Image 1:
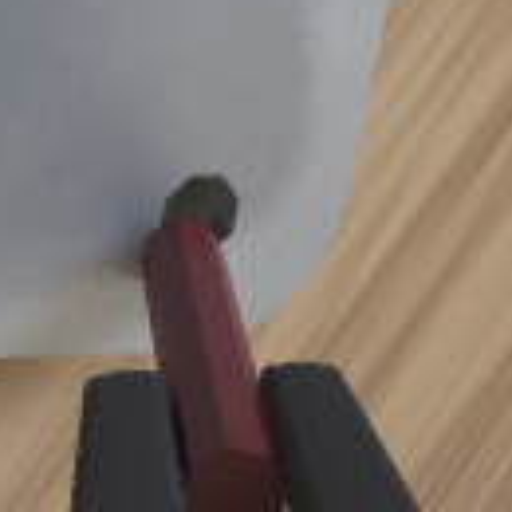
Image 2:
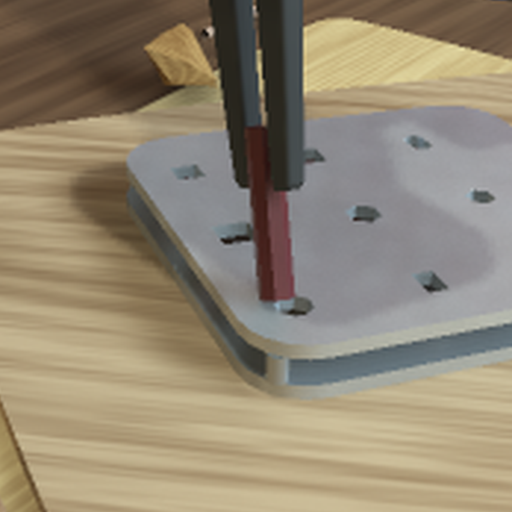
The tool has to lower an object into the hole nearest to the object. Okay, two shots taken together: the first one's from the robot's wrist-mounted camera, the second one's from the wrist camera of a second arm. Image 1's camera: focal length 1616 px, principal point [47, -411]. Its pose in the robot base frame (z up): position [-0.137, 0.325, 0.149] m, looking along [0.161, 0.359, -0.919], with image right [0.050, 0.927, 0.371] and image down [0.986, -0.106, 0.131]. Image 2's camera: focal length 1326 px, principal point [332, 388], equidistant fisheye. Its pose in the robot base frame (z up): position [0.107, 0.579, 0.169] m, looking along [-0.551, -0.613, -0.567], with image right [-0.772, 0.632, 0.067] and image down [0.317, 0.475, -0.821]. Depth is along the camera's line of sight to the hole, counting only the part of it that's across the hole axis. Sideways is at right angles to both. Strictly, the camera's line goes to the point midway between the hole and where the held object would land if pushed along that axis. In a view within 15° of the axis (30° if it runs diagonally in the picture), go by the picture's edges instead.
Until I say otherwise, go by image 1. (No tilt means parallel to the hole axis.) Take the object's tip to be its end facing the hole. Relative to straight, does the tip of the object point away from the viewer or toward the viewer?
away

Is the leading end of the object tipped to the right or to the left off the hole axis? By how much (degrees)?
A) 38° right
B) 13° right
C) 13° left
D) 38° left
B

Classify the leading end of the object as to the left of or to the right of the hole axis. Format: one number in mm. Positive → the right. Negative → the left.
-3.8

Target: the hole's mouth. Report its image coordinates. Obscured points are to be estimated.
[199, 216]

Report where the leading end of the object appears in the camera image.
[181, 257]

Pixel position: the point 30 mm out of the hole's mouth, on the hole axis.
[371, 399]

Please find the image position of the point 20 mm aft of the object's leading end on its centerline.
[206, 369]

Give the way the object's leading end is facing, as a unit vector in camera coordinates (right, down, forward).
[-0.02, -0.05, 1.00]

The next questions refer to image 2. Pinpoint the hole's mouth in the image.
[294, 305]

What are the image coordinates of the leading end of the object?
[276, 297]

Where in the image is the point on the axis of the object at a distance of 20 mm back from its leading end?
[269, 207]

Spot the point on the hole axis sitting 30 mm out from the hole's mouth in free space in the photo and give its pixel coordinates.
[301, 182]

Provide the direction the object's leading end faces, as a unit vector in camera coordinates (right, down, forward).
[0.07, 0.96, 0.26]

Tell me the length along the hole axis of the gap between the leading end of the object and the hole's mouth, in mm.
1.5

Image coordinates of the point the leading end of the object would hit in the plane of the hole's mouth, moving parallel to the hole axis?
[276, 303]

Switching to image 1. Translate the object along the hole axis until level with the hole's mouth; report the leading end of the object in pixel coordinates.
[174, 249]
